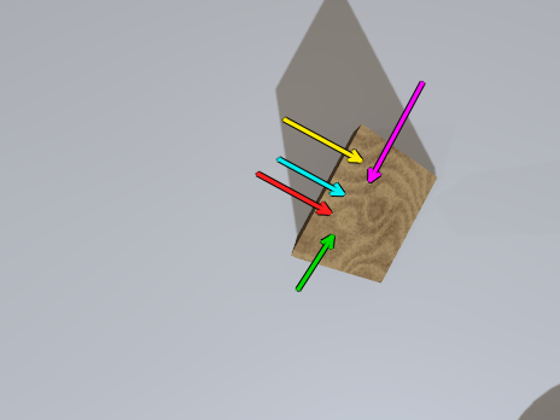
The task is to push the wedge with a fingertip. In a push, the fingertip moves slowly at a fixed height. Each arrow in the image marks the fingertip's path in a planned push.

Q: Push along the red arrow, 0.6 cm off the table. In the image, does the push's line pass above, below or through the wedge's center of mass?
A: Below it

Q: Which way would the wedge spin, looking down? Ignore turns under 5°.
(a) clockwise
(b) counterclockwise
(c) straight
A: b
